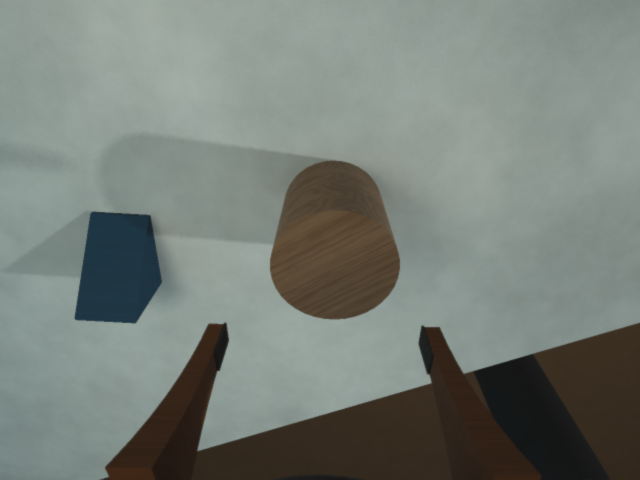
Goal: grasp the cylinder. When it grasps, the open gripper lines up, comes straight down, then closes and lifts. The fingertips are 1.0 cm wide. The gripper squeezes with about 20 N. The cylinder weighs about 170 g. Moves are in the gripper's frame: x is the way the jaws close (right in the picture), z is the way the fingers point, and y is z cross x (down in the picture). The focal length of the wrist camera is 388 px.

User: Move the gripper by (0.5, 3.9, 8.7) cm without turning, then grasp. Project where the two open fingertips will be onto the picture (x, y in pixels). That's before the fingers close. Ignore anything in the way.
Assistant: (273, 283) and (392, 285)

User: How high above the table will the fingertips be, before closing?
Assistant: 4.4 cm

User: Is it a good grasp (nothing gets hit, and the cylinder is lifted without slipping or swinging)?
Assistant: No.

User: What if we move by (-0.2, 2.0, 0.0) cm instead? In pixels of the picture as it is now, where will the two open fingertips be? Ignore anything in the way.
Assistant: (229, 367) and (409, 370)

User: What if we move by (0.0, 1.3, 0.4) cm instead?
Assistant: (233, 347) and (413, 350)

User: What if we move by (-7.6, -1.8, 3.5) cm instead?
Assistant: (76, 246) and (242, 248)

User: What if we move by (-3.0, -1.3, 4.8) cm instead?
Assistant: (185, 244) and (341, 246)

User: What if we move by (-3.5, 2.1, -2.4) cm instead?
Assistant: (128, 415) and (333, 419)

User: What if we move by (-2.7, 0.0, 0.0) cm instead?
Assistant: (162, 330) and (353, 333)

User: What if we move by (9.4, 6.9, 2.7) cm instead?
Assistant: (423, 395) and (565, 397)

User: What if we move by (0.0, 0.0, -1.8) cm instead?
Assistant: (216, 365) and (430, 369)
